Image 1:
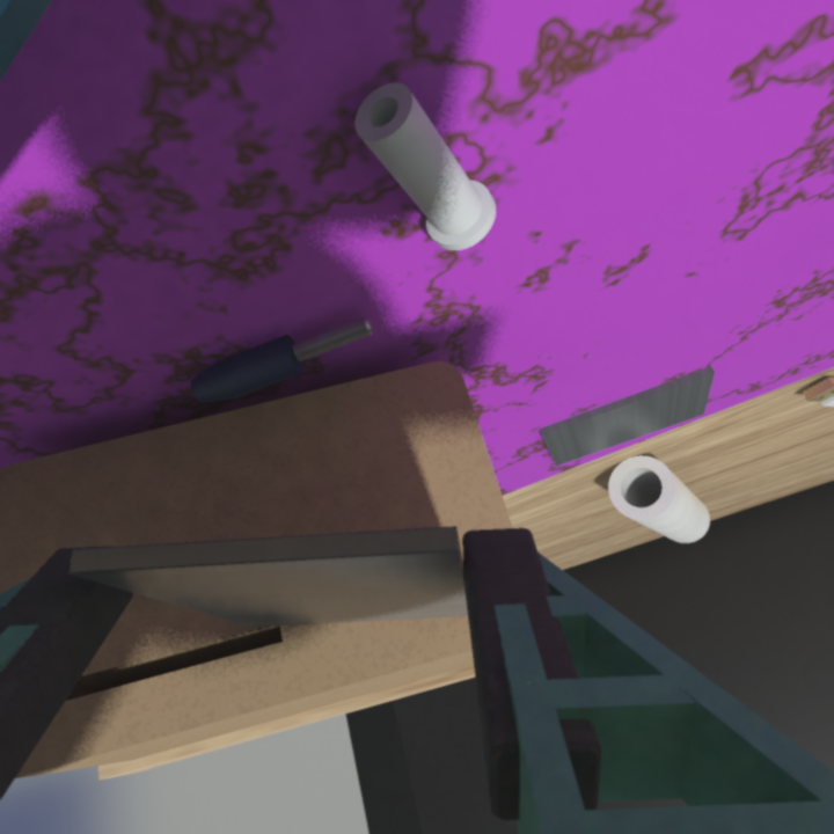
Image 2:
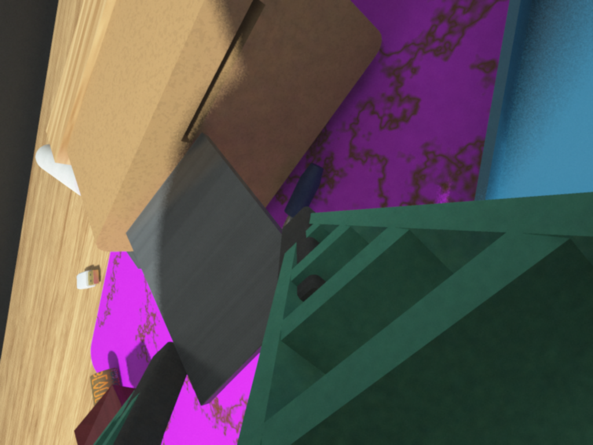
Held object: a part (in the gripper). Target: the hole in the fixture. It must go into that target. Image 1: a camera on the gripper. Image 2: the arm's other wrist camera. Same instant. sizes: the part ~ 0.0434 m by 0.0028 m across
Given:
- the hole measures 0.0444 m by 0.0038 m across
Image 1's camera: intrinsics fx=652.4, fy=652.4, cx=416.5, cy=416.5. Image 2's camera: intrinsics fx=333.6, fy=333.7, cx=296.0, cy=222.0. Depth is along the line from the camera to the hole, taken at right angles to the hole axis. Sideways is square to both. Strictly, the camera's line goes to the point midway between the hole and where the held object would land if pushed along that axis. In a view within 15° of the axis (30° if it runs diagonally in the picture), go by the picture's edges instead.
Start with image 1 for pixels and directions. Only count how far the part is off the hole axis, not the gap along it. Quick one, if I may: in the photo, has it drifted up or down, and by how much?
Up, 21 mm
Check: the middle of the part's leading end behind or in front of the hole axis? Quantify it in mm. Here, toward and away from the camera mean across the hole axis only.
in front, 32 mm
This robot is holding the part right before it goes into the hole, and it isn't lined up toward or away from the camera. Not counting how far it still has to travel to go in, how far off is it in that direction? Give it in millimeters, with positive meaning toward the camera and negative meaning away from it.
+32 mm
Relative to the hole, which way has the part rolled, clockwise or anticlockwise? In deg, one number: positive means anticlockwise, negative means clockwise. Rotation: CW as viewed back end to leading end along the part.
-12
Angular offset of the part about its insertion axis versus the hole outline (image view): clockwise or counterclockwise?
clockwise
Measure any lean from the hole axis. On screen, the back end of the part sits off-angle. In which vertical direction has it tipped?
Down
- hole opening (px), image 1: [170, 662]
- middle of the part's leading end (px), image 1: [359, 614]
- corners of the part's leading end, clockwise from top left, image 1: [252, 612], [469, 601], [470, 616], [251, 627]
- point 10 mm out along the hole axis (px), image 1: [149, 658]
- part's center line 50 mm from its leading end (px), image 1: [290, 569]
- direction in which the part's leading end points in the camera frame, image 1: [0.09, 0.39, 0.92]
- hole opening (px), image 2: [219, 78]
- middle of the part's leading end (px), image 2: [165, 185]
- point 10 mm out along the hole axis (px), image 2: [234, 97]
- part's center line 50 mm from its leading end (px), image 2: [236, 307]
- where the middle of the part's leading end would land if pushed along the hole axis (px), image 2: [162, 180]
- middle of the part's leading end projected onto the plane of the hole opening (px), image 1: [360, 616]
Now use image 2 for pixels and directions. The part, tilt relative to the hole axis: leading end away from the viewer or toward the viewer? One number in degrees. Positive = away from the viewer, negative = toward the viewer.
+3
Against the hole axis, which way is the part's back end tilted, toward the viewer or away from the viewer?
toward
